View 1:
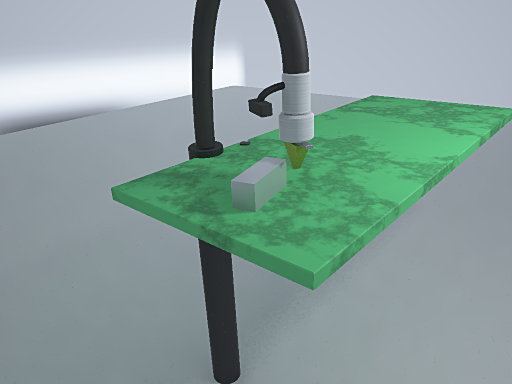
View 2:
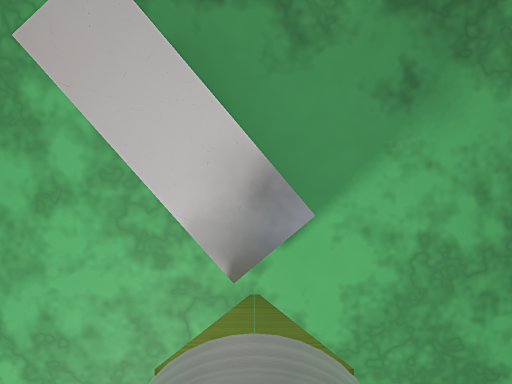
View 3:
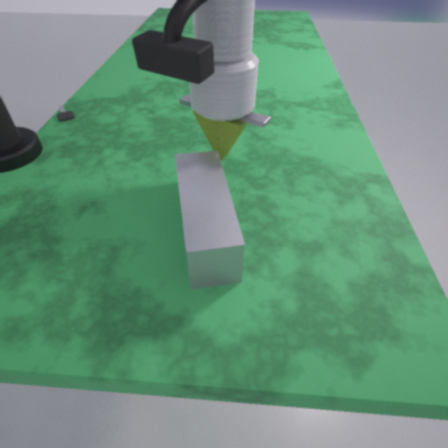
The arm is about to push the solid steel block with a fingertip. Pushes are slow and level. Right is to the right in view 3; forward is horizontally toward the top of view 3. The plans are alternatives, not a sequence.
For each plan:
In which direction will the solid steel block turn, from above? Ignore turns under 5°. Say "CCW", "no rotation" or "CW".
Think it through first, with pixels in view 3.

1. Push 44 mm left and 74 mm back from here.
Center of mass: (205, 213)
Path: (222, 157) to (181, 196)
Looking along the push, its line passes 37 mm right of the center of mass.
Pushing on the right turns it counterclockwise.
Answer: CCW

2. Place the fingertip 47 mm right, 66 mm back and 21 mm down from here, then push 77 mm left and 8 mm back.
Center of mass: (205, 213)
Path: (263, 205) to (196, 209)
Looking along the push, its line passes 29 mm right of the center of mass.
Pushing on the right turns it counterclockwise.
Answer: CCW
